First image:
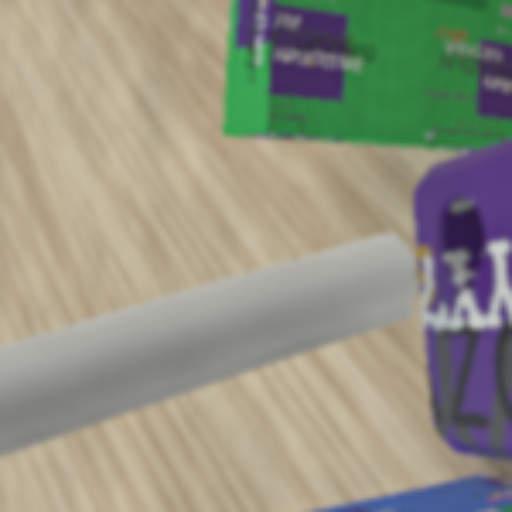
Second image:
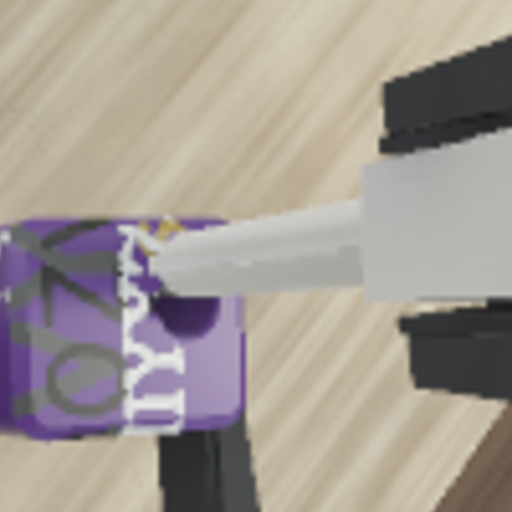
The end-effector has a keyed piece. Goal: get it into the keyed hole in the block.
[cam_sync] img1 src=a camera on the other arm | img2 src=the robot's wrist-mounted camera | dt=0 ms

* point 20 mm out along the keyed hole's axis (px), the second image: (278, 299)
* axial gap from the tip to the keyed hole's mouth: 4.8 mm

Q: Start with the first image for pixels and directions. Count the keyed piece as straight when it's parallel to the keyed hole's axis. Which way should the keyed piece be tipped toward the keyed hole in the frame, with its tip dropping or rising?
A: dropping

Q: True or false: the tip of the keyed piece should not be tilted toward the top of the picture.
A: True
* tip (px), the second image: (189, 265)

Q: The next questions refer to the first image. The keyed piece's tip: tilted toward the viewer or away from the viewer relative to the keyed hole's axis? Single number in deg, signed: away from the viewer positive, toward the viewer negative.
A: 1
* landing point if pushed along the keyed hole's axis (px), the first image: (439, 266)
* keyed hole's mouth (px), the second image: (188, 304)
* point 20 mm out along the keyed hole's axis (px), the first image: (270, 248)

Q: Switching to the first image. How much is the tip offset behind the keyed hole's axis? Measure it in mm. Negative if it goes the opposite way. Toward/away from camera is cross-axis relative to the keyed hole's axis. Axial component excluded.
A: 4.2
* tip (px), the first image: (398, 269)
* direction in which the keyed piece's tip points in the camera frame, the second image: [-0.38, 0.01, 0.93]
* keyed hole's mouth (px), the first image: (460, 238)
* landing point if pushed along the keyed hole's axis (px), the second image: (169, 267)
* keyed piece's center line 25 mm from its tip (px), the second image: (265, 255)
